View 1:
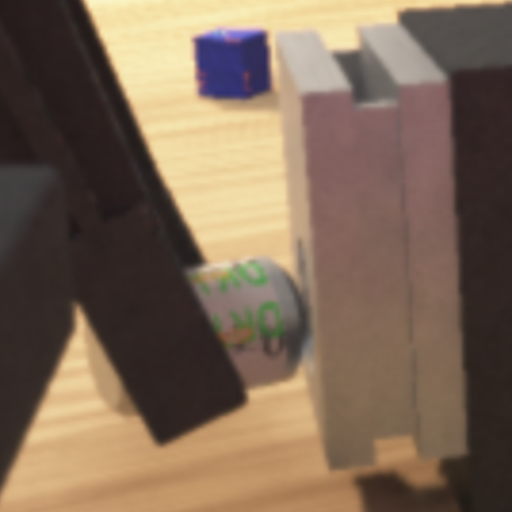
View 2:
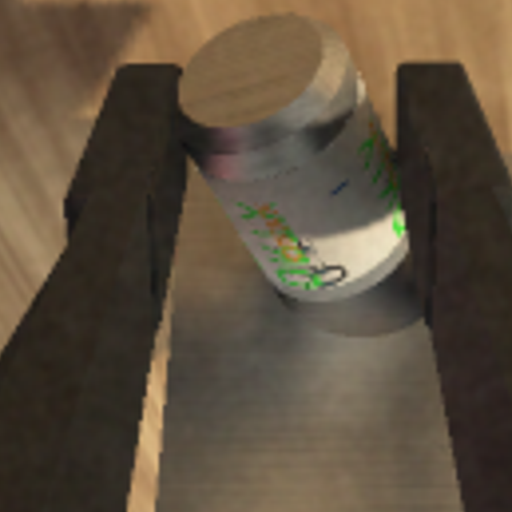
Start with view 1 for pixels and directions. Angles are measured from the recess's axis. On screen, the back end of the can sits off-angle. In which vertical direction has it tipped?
Down

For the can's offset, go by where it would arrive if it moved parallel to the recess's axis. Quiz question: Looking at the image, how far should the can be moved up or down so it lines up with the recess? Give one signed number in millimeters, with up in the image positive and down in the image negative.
+1.5 mm

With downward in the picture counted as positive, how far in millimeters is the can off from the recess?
+1.5 mm

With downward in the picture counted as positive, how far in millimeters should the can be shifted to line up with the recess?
-1.5 mm

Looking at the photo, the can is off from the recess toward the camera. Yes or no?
Yes

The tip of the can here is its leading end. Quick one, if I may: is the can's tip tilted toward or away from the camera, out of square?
Away

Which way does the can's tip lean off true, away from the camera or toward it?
Away

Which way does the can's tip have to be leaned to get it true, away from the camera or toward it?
Toward
